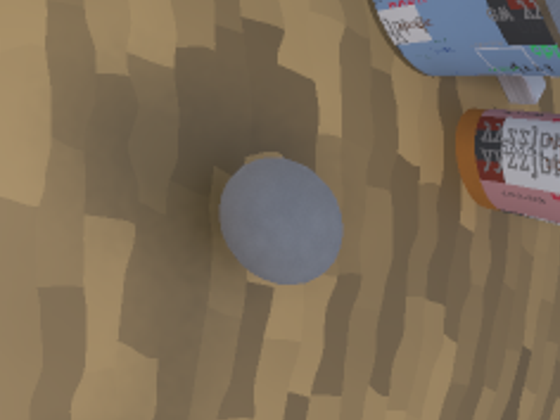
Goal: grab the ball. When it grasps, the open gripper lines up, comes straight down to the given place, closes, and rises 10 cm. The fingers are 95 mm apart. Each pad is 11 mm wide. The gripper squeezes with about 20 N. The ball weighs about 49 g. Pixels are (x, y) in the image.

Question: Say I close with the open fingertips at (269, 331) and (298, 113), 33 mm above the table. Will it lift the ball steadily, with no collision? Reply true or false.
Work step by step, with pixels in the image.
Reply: Way in: clear.
The fingers overlap it by 20 mm from their tips.
Width at the pads: 51 mm
Once gripped, the pads press on it about 10° from head-on.
Weight: about 49 g
Center of mass: (281, 221), 1 mm horizontally from the middle of where it's gripped
The pads can hold that.
Answer: true
